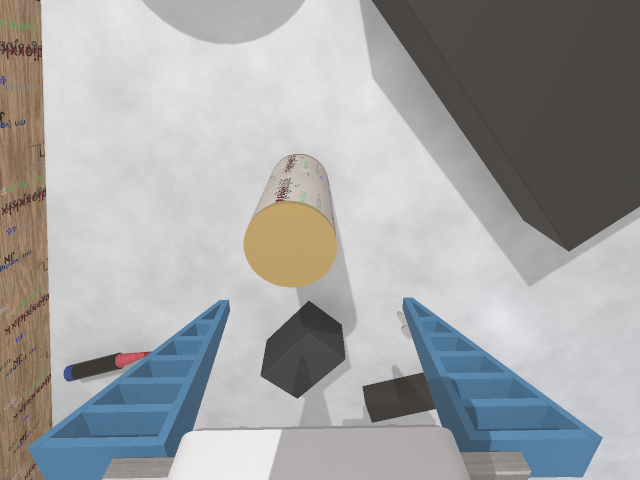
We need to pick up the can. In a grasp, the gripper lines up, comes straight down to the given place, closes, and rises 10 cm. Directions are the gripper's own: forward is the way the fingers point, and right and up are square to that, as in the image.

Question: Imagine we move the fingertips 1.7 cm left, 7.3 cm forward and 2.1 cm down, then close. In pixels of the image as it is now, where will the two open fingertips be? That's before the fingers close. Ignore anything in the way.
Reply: (230, 265) and (348, 264)

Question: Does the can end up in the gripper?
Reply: No

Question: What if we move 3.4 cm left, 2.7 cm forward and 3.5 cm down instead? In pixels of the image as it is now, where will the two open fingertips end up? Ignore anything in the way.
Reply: (185, 328) and (324, 326)

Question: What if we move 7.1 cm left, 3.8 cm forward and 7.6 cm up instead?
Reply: (70, 117) and (243, 116)

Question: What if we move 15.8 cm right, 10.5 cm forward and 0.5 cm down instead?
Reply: (478, 223) and (583, 222)

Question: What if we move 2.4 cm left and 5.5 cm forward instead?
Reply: (209, 250) and (341, 249)

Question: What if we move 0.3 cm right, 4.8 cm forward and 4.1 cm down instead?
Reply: (259, 313) and (384, 312)

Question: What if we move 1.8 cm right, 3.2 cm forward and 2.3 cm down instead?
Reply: (279, 303) and (418, 302)

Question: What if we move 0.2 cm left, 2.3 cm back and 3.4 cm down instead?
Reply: (221, 401) and (402, 398)

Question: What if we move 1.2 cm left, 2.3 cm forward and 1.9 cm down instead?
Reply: (219, 309) and (366, 307)
